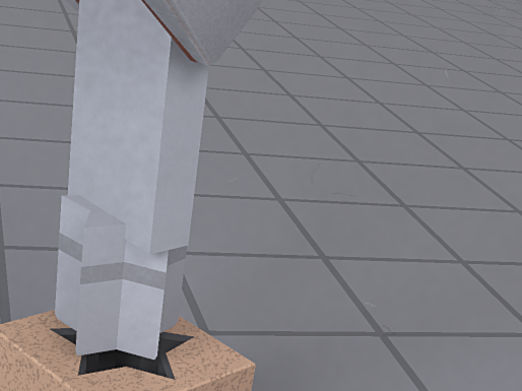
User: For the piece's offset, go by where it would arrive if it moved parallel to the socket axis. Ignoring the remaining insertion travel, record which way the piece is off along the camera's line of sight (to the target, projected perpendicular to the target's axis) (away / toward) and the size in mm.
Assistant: Away, 1.9 mm
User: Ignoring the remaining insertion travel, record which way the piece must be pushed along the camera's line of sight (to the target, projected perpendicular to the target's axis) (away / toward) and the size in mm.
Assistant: Toward, 1.9 mm
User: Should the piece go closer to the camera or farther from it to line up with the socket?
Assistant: Closer
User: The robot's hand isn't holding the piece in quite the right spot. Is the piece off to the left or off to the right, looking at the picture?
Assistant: It's off to the left.
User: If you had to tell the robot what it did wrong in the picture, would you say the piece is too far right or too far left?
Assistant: I'd say it's too far left.
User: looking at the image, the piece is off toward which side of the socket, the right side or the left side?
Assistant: the left side
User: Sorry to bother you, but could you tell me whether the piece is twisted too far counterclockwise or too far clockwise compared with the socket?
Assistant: Clockwise
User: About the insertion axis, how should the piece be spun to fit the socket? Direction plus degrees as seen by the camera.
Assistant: CCW 2°
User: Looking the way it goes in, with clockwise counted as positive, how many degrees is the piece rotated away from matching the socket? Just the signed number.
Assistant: +2
